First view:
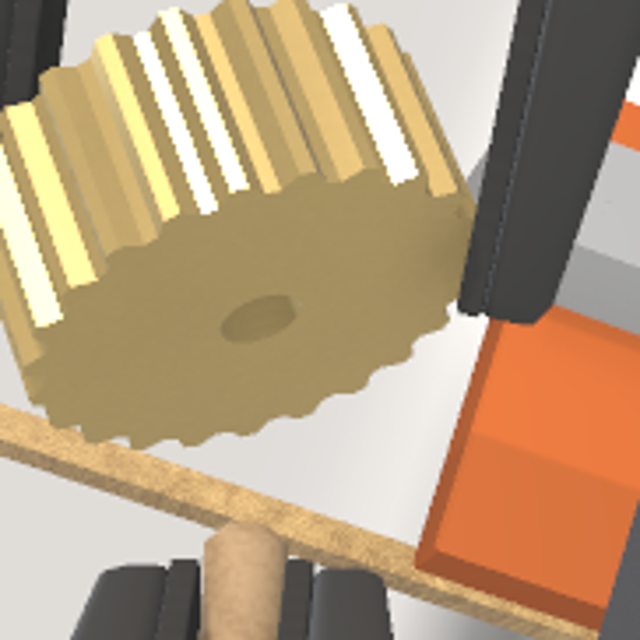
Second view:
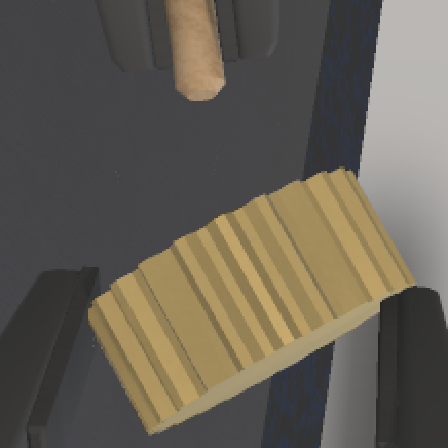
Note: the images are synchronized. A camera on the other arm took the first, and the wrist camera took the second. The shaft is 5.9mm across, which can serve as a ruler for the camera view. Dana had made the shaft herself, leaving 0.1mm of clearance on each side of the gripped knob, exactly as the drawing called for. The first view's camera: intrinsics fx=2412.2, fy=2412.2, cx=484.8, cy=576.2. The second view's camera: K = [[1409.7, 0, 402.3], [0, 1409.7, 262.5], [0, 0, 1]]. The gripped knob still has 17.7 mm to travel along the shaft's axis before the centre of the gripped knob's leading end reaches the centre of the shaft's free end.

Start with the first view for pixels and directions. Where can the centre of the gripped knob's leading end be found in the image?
(260, 319)
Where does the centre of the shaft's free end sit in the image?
(246, 529)
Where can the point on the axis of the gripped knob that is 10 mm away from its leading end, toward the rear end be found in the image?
(217, 209)
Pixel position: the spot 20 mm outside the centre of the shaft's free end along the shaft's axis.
(257, 271)
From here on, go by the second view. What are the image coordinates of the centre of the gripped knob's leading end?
(221, 245)
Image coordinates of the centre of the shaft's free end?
(201, 95)
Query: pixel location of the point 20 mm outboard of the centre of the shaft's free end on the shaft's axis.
(223, 257)
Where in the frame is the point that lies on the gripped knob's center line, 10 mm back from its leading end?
(261, 318)
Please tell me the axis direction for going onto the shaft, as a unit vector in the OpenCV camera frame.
[-0.16, -0.97, 0.21]
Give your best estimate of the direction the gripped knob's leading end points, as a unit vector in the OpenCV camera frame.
[-0.49, -0.87, 0.08]
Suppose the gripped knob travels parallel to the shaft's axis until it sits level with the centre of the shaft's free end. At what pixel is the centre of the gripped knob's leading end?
(202, 104)
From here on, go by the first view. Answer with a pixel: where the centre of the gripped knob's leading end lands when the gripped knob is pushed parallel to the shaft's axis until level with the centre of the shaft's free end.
(251, 545)
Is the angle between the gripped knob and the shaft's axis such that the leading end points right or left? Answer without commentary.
Right
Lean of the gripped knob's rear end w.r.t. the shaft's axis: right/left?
Left
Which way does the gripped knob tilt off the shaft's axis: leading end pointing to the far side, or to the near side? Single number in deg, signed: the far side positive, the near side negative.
-6
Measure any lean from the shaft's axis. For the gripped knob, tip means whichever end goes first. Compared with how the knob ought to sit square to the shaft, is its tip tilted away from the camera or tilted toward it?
Toward it
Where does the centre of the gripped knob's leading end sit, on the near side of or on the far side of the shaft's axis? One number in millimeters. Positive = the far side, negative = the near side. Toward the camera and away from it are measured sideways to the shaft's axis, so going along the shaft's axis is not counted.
3
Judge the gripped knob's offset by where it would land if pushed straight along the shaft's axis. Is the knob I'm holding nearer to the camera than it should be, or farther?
It's farther than it should be.
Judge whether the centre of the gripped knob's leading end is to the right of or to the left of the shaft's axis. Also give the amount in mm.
0 mm
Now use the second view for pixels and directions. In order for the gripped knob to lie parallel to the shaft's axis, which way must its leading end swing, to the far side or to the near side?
Far side
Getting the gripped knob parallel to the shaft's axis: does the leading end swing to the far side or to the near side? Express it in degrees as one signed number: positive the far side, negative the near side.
4
